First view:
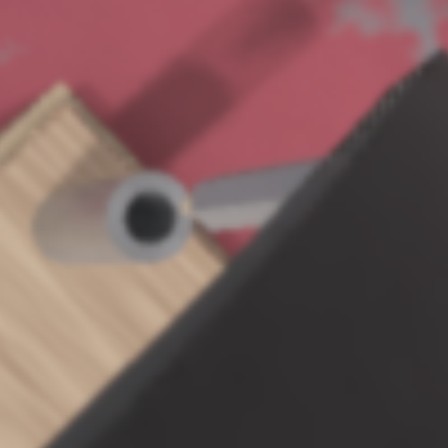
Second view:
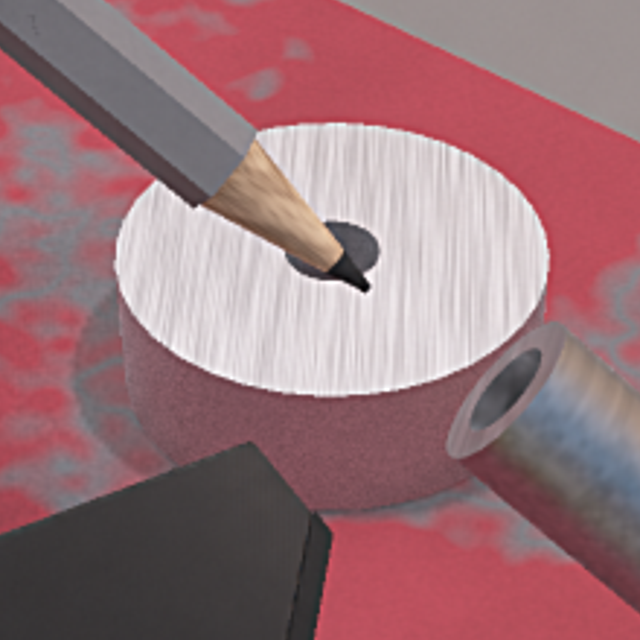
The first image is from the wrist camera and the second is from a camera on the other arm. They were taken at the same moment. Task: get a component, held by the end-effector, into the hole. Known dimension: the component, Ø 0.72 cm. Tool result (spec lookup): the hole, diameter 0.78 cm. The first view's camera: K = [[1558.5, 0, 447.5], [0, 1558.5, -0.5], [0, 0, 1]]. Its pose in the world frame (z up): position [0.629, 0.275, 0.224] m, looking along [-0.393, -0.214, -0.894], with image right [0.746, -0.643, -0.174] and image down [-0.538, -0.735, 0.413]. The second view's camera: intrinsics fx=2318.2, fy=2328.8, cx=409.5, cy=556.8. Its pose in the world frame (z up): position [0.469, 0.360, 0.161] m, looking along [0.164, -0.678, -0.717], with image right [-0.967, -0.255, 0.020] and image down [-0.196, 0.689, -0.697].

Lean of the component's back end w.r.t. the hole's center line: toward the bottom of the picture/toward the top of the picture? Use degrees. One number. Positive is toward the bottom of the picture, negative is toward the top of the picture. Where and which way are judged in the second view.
1
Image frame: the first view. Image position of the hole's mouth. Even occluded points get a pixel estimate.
(150, 217)
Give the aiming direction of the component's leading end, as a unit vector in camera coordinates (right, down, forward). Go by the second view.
[0.75, 0.59, 0.31]
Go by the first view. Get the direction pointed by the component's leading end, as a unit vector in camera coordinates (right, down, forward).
[-0.48, 0.16, 0.86]
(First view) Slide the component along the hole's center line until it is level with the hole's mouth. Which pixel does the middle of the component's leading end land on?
(150, 210)
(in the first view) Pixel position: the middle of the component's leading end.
(179, 207)
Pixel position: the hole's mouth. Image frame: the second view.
(505, 389)
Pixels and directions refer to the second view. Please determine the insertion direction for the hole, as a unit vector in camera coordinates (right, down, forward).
[0.74, 0.59, 0.33]
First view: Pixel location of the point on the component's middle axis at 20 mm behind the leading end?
(233, 199)
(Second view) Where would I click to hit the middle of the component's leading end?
(368, 289)
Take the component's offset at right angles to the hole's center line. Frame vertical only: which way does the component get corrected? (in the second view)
Toward the top
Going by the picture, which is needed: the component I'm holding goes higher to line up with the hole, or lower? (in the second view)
higher
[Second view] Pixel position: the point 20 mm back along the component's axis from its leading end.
(154, 110)
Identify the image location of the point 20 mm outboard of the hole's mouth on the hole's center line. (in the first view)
(196, 212)
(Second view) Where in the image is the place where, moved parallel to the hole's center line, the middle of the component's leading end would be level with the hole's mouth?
(497, 399)
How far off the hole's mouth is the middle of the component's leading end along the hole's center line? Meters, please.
0.013 m
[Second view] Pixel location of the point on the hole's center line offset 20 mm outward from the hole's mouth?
(304, 217)
